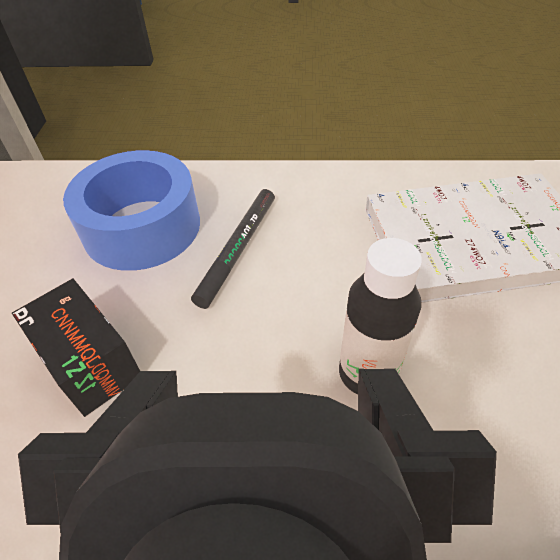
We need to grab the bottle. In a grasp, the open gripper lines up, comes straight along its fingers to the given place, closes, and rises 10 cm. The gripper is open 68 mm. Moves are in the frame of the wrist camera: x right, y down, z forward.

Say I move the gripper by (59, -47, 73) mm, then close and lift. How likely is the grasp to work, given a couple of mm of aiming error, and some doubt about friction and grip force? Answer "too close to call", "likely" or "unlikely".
likely

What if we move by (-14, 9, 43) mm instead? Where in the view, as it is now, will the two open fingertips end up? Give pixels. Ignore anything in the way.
(167, 388) and (311, 387)

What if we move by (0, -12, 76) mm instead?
(208, 336) and (334, 334)

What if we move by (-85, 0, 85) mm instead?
(59, 354) and (179, 353)

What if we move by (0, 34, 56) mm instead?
(202, 431) and (338, 430)

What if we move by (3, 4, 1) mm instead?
(186, 400) and (365, 398)

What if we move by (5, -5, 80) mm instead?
(218, 348) and (342, 346)

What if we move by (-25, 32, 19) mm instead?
(127, 456) and (289, 455)
